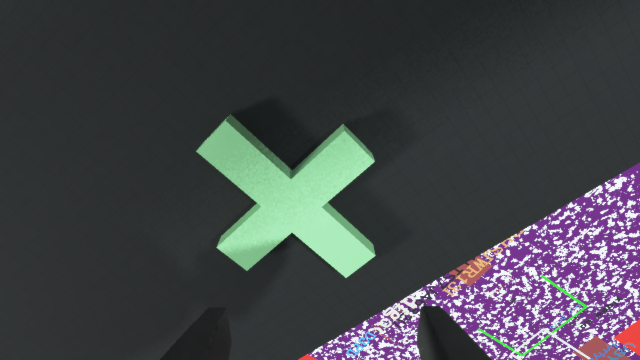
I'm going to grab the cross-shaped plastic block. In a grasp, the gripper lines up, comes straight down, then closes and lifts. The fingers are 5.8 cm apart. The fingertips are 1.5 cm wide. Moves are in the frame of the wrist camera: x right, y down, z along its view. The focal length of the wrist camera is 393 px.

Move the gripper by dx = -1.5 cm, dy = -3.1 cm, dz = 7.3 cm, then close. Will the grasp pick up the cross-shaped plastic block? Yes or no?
Yes

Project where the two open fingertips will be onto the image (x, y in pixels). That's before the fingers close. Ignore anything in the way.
(233, 206) and (351, 205)

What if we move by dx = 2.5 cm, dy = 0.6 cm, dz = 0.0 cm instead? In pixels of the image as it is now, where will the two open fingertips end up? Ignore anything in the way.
(310, 344) and (499, 342)

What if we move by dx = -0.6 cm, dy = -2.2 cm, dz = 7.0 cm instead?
(249, 225) and (369, 224)
